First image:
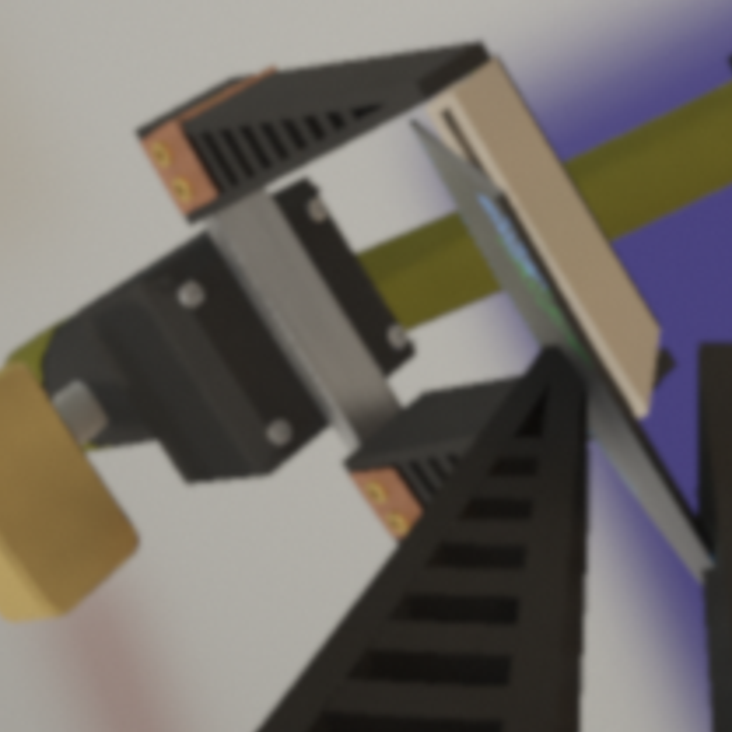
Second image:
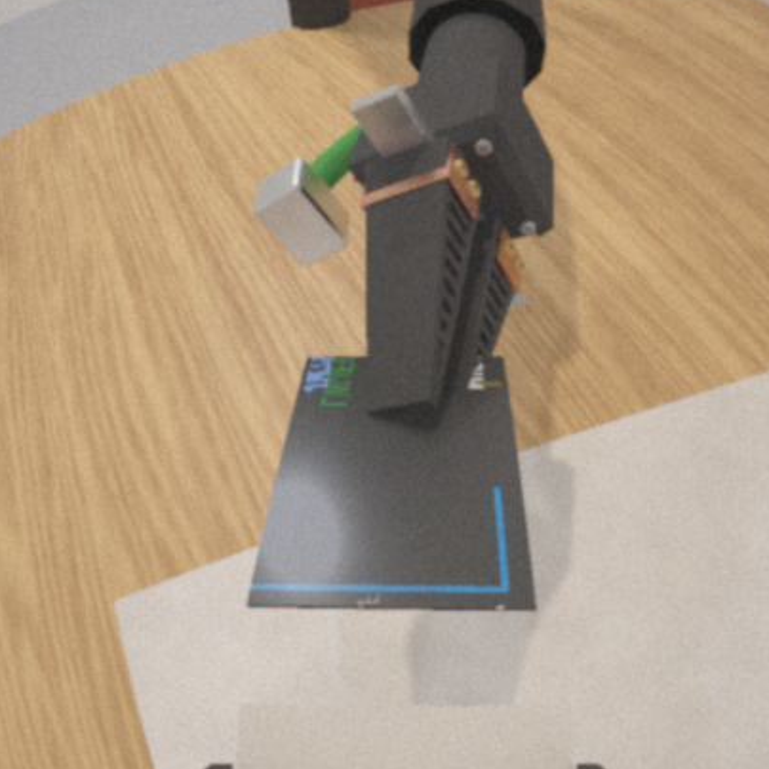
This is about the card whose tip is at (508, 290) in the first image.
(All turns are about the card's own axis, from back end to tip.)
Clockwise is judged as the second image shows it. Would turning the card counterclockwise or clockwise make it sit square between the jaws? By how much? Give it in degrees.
Counterclockwise, 28.4 degrees
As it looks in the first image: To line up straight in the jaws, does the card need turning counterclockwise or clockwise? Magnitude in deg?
Clockwise, 28.4 degrees
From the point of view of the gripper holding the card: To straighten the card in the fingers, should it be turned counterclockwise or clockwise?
Clockwise
